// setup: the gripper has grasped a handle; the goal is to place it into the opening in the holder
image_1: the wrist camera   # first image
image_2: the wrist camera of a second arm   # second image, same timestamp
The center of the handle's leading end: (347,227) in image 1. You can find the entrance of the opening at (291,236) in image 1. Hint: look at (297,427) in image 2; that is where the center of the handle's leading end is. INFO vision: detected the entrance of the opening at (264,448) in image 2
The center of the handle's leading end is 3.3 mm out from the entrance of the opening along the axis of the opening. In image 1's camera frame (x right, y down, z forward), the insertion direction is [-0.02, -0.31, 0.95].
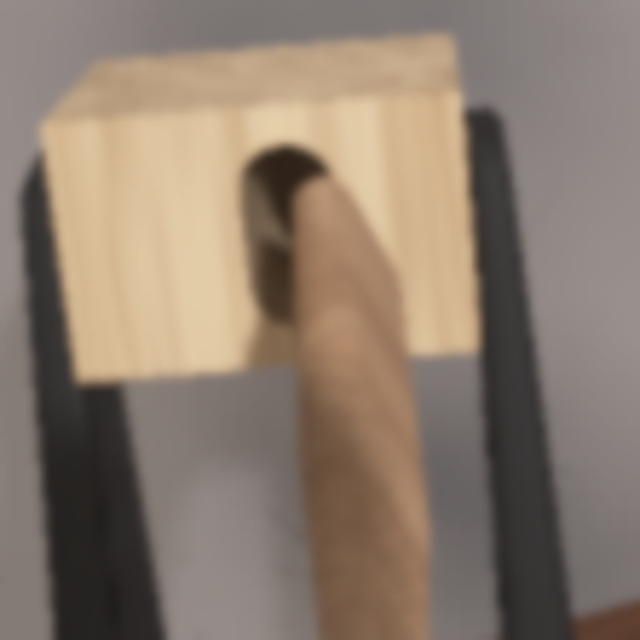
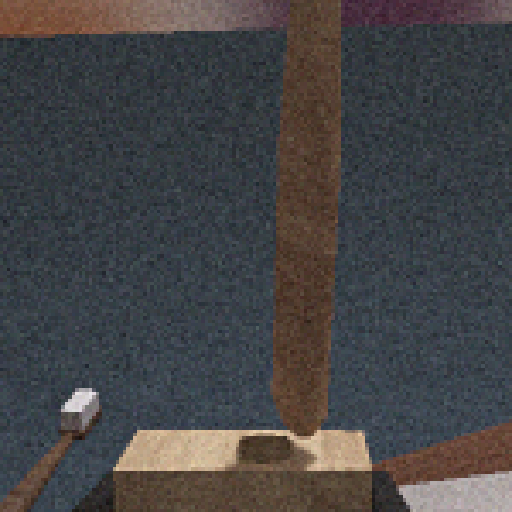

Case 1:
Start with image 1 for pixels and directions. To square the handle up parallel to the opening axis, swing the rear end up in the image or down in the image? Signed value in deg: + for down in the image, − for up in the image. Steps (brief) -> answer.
Leading end at (347,227)
50 mm back along its center line: (365,517)
If it were straight, that would be at (325,400)
The difference has a component of 121.6 px down in the image
At about 12.98 px/mm, that's 121.6 / 12.98 = 9.4 mm
Its rear end leans asin(9.4 / 50) = 11° that way, so its leading end points up in the image
=> -11
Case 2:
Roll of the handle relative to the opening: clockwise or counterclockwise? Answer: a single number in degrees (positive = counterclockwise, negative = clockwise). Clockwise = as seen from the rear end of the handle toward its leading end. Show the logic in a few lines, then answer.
Across its leading end, its midline runs from (331,235) to (363,220)
Matched to the opening, that would run from (329,229) to (364,226)
So it's rolled about 22° counterclockwise
=> 22
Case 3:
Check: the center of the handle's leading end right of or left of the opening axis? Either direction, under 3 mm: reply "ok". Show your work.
Leading end at (347,227), opening at (291,236)
Gap along the axis ≈ 3.3 mm
Pushed straight in, it lands at (348,219)
Its miss has a component of 57.1 px right
Scale that way ≈ 10.44 px/mm
Offset = 57.1 / 10.44 = 5.5 mm
=> right
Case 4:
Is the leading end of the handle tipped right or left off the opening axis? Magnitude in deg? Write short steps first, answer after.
Leading end at (347,227)
50 mm back along its center line: (365,517)
If it were straight, that would be at (325,400)
The difference has a component of 37.5 px right
At about 14.02 px/mm, that's 37.5 / 14.02 = 2.7 mm
Its rear end leans asin(2.7 / 50) = 3° that way, so its leading end points left
=> 3 degrees left
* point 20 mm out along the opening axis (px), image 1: (278,294)
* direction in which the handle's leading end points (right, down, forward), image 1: [-0.07, -0.48, 0.87]
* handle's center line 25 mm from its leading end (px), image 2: (303,282)
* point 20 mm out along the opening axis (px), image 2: (262,328)
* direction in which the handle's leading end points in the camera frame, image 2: [-0.10, 0.89, 0.44]
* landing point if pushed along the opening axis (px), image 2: (297,446)
